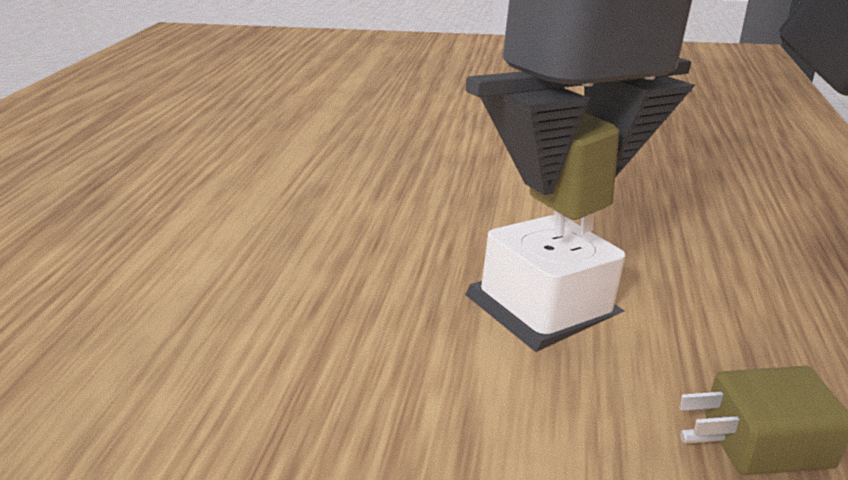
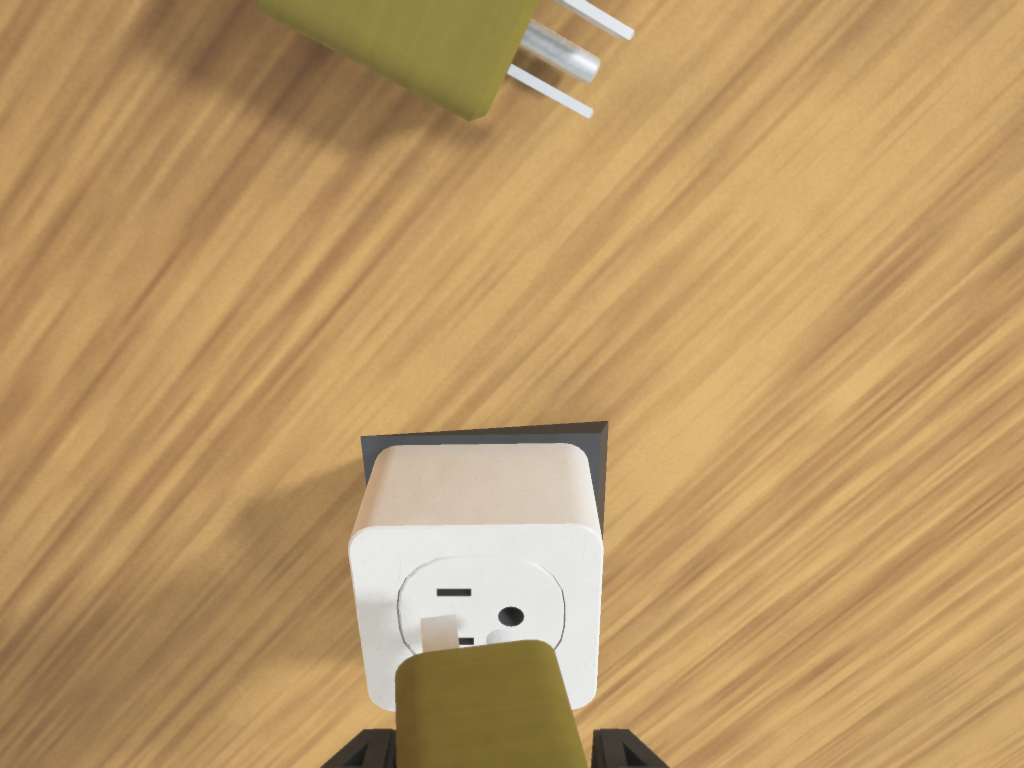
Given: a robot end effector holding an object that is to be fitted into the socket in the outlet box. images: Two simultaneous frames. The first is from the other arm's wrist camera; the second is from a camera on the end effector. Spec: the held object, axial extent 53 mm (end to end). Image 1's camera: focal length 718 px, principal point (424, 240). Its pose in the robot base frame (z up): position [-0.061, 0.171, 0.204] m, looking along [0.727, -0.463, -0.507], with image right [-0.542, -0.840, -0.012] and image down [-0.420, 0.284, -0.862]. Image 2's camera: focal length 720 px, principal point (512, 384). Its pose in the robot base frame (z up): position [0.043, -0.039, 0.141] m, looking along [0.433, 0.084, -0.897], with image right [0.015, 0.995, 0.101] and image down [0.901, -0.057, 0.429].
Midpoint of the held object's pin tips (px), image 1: (568, 230)
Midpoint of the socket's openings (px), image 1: (558, 245)
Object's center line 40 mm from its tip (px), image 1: (572, 150)
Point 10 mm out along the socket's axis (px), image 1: (562, 226)
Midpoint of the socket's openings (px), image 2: (481, 617)
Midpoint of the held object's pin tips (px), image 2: (466, 640)
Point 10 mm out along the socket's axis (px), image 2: (479, 656)
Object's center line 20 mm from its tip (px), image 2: (480, 733)
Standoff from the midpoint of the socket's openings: 0.86 cm
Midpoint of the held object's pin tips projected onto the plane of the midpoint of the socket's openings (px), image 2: (469, 607)
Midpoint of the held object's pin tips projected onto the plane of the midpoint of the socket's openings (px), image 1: (565, 246)

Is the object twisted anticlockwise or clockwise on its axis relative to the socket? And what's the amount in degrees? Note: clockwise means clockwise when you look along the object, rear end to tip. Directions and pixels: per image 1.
Clockwise, 1°

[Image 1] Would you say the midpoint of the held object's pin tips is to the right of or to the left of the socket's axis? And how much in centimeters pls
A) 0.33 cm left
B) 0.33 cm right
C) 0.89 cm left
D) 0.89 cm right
B

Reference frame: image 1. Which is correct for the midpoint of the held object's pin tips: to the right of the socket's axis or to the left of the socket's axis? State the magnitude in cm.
Right, 0.33 cm

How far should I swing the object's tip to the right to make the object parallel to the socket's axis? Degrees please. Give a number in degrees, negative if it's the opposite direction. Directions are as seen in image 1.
-6

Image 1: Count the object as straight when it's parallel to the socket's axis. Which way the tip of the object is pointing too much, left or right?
It points too much to the right.

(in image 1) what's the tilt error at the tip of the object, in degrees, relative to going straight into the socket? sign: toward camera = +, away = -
-7°

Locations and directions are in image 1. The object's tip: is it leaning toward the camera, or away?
away
